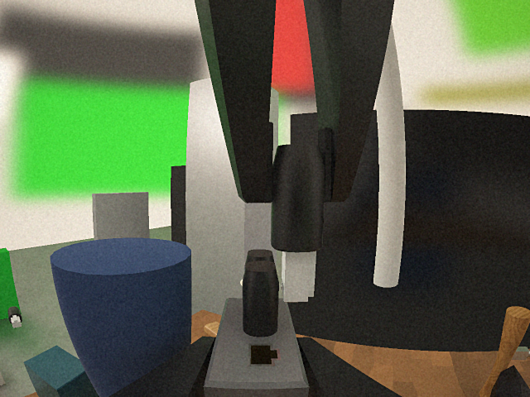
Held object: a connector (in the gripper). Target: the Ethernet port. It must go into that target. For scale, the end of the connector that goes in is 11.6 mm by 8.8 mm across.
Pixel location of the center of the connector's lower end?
(293, 294)
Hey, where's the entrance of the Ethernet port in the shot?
(260, 354)
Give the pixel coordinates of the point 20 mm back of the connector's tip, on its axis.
(296, 227)
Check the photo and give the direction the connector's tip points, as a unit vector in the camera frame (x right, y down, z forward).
[-0.01, 1.00, 0.05]
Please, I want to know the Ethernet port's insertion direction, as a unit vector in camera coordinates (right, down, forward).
[-0.01, 1.00, 0.05]
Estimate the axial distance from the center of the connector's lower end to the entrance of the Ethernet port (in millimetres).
27
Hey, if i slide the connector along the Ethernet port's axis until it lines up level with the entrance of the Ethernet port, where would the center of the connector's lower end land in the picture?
(289, 364)
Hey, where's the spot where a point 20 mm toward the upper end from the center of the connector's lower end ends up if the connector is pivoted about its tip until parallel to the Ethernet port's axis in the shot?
(296, 227)
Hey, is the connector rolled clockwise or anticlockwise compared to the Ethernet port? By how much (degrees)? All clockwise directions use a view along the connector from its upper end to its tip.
1° clockwise
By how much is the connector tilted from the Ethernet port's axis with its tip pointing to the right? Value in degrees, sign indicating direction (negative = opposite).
0
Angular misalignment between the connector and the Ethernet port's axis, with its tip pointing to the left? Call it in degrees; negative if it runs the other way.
0
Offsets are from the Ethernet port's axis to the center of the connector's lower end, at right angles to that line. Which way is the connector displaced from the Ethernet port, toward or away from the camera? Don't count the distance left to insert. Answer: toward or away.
toward
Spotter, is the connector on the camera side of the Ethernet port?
Yes
